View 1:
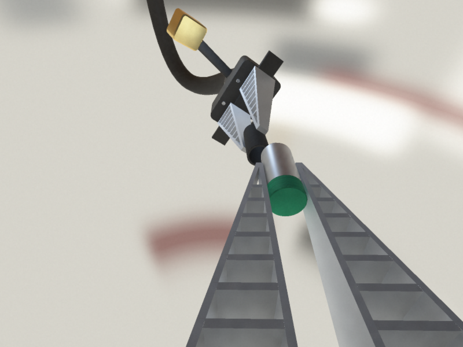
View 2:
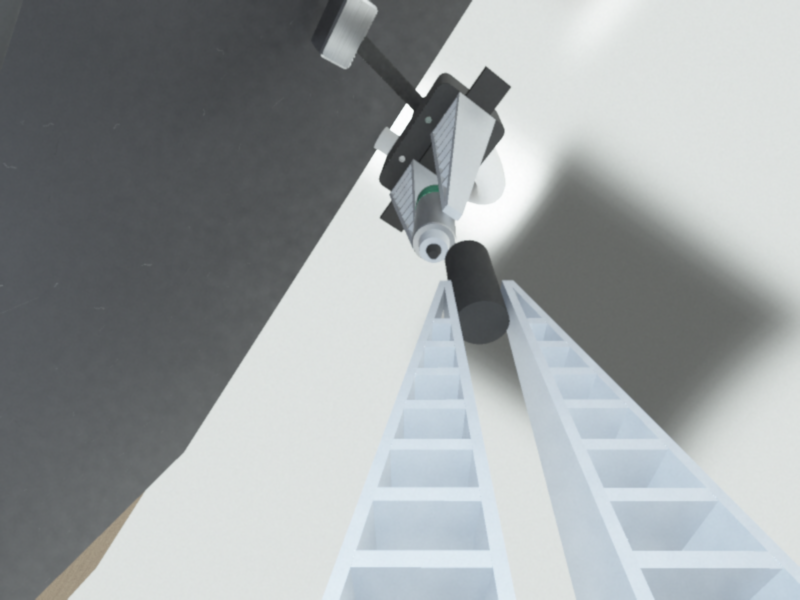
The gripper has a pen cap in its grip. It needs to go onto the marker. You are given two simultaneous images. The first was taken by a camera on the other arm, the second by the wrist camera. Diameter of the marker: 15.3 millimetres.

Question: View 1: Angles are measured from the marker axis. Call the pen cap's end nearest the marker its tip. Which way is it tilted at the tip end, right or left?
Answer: right
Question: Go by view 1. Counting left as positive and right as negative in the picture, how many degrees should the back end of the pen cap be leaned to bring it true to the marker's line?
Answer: -3°
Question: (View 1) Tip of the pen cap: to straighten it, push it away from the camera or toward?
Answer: Away
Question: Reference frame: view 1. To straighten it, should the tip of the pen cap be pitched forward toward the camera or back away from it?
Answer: The tip should be pitched back away from the camera.
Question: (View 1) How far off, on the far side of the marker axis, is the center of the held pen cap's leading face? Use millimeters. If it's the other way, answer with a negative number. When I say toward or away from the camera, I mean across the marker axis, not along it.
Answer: 8.6
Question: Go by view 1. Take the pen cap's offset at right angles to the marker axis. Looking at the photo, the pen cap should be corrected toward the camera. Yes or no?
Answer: Yes
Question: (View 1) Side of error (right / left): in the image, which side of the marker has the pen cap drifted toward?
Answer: Left
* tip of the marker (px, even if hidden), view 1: (274, 147)
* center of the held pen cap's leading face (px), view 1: (259, 155)
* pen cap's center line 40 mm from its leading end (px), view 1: (254, 136)
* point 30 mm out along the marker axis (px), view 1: (269, 130)
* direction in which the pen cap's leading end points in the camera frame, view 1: [0.02, 0.52, -0.85]
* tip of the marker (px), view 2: (433, 255)
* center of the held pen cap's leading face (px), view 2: (466, 259)
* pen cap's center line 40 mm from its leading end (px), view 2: (479, 312)
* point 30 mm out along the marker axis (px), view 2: (432, 291)
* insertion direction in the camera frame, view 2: [0.08, -0.57, 0.82]
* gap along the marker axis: 6.4 mm
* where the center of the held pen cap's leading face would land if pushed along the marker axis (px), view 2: (466, 252)
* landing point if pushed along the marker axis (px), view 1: (259, 160)
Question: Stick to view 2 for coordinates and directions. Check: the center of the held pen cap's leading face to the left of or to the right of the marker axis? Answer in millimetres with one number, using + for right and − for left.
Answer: 15.1
